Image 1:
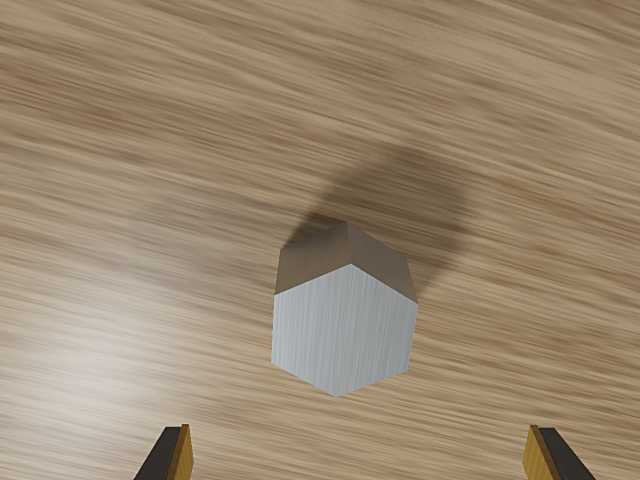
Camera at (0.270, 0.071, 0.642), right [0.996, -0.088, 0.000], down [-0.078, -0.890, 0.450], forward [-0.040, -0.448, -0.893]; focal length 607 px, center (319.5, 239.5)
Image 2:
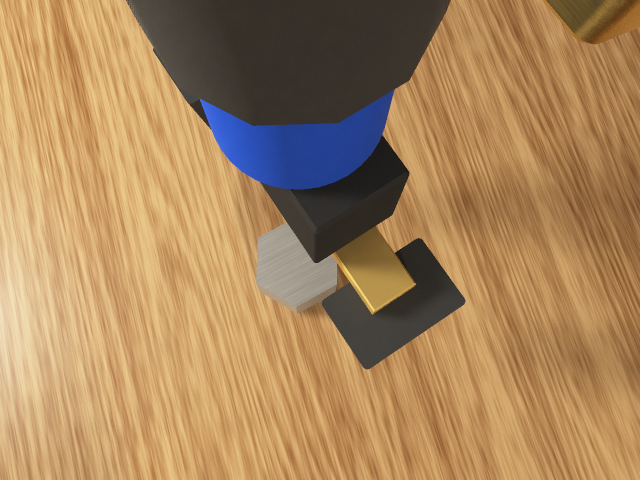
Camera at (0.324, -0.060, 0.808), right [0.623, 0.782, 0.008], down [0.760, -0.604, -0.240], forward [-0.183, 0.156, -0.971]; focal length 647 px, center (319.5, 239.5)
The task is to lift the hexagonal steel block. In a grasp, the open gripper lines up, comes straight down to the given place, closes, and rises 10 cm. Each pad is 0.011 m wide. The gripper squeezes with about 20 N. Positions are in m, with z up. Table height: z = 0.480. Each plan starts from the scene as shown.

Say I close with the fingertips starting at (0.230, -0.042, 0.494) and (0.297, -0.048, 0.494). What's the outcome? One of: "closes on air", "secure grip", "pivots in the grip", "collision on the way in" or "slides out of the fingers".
slides out of the fingers

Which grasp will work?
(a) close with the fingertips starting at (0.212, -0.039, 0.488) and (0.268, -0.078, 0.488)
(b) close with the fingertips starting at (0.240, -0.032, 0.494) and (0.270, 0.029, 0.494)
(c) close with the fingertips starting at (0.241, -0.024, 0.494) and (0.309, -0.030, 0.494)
(c)

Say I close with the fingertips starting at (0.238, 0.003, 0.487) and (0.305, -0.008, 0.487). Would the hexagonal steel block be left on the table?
Yes

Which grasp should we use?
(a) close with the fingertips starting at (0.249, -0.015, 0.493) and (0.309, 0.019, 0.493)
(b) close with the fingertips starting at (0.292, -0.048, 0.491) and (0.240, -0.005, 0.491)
(b)

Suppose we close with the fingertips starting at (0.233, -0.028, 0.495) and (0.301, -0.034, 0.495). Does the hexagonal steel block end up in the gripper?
Yes

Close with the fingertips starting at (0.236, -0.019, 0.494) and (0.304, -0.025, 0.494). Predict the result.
It's held firmly, and lifts cleanly.
